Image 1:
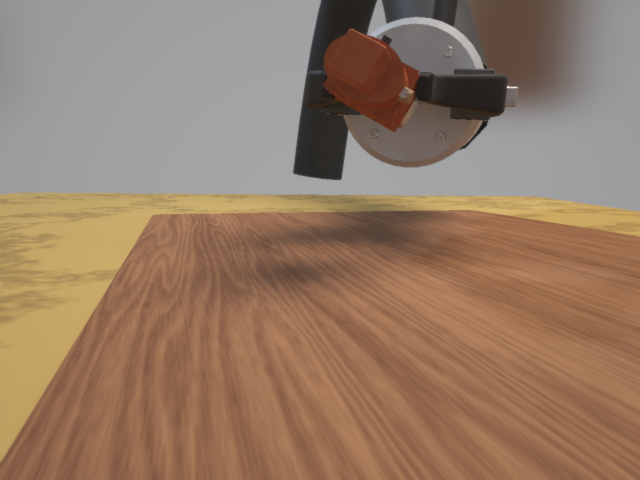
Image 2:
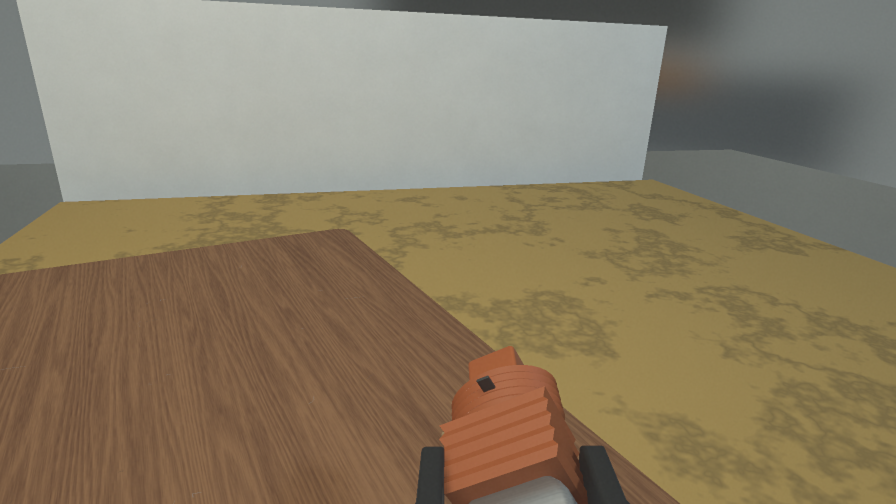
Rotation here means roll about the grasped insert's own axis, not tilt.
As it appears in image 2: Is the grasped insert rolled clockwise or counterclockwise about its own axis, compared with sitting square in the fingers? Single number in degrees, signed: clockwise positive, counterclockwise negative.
-25.9
